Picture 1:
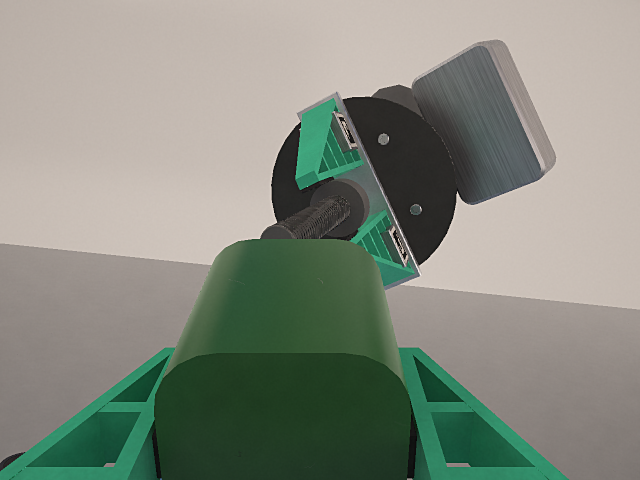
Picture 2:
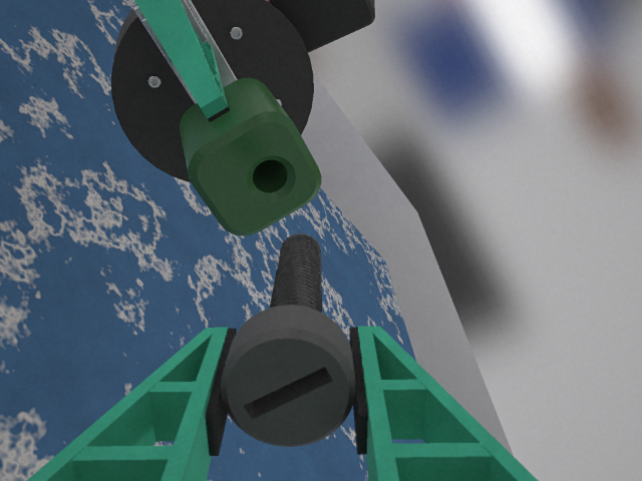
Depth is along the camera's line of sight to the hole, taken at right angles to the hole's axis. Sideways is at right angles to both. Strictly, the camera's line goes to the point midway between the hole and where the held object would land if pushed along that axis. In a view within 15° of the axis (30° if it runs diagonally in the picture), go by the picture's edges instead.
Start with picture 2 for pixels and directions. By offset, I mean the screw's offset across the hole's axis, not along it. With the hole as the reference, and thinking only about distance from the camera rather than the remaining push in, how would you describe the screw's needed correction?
Closer to the camera

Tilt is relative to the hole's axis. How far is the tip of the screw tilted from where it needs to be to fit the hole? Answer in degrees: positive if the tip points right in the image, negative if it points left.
+9°

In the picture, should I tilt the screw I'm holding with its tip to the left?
Yes

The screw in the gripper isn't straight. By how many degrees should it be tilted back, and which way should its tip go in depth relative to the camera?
17°, tip toward the camera

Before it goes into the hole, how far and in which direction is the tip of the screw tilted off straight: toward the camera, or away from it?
17° away from the camera
